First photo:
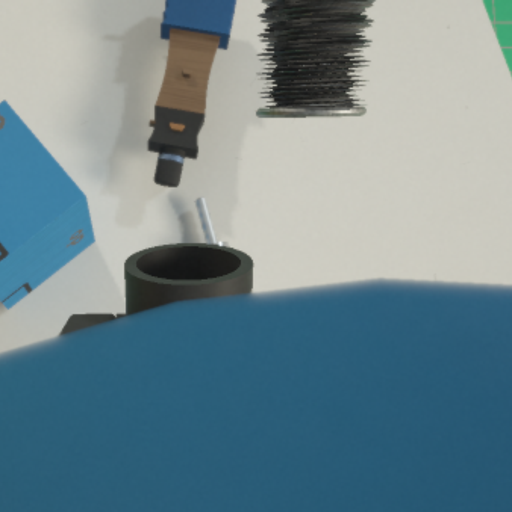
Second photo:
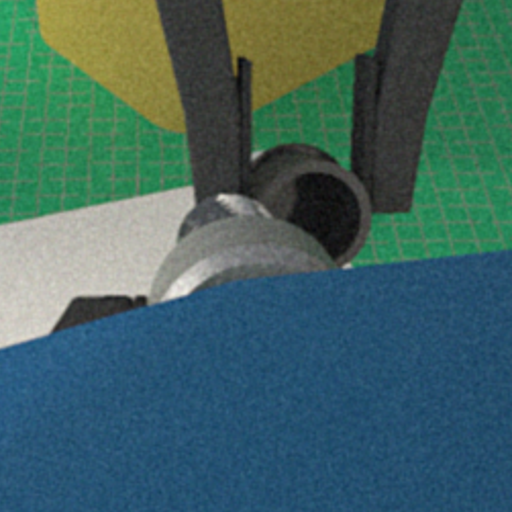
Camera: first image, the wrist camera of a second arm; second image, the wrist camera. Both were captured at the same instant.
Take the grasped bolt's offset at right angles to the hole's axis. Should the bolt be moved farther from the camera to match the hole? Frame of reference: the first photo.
No
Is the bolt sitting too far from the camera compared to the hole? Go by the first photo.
Yes
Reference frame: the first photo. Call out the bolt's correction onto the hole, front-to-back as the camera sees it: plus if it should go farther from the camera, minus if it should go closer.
-2.6 mm
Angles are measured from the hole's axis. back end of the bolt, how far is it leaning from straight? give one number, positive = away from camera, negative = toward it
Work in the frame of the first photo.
+8°
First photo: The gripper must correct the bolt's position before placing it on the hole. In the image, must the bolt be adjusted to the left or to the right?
To the left
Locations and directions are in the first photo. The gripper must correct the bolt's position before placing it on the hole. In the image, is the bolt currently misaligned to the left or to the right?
To the right
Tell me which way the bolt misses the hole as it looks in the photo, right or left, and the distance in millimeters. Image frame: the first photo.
Right, 17.3 millimeters
